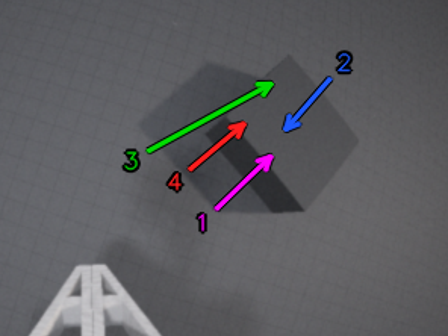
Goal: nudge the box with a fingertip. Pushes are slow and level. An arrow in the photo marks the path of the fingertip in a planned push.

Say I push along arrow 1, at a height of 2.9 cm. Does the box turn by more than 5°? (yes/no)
no
